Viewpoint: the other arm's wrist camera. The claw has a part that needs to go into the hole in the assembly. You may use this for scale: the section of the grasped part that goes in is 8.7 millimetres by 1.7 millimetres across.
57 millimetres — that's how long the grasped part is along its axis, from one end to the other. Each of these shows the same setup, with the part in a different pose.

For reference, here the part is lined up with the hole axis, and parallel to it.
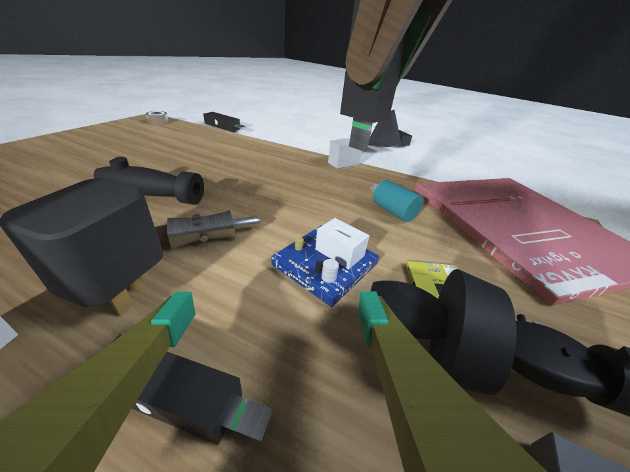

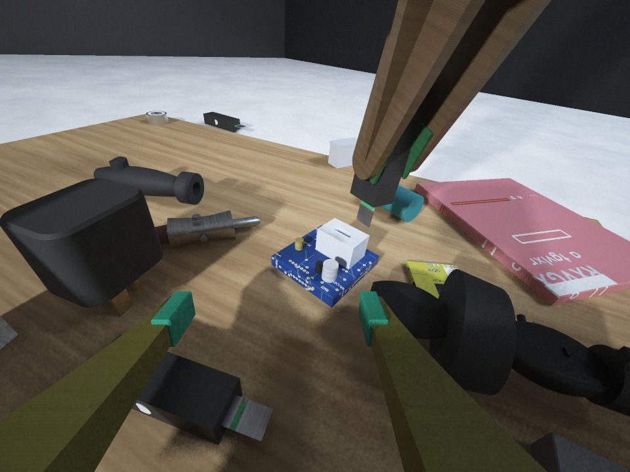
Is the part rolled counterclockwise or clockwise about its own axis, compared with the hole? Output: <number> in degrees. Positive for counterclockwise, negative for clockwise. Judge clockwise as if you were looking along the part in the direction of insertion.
-16
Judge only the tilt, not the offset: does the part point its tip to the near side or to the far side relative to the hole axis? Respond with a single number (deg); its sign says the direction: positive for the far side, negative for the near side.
-5
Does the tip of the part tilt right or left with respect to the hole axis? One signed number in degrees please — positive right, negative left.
-3
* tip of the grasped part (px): (363, 222)
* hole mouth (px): (343, 232)
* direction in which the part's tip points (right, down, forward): [-0.14, 0.83, 0.54]

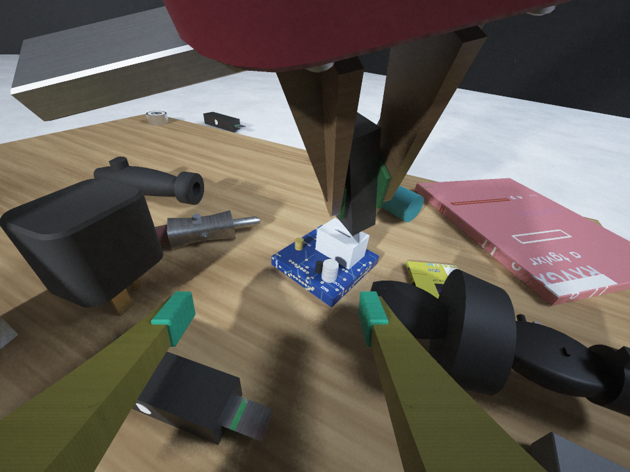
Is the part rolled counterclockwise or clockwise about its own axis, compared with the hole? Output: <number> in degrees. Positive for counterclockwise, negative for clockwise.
-22
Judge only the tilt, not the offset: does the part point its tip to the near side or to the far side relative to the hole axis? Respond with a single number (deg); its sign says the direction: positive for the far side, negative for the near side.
+16
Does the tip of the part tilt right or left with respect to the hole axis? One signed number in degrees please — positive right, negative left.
+9
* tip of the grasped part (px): (355, 237)
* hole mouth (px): (343, 232)
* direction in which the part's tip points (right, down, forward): [0.14, 0.63, 0.76]

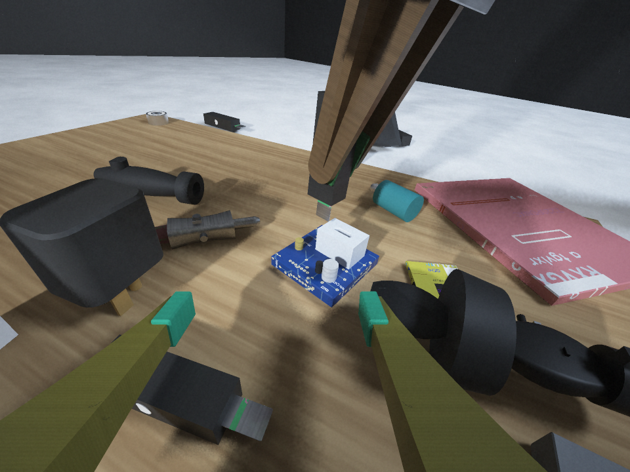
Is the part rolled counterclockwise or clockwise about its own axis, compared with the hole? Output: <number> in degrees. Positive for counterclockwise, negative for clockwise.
0
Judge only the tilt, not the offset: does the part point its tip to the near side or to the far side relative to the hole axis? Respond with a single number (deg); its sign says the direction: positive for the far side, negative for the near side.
0
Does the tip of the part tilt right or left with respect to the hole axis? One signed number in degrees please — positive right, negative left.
-1
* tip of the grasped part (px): (323, 217)
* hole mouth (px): (343, 232)
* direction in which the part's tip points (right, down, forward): [-0.10, 0.80, 0.60]
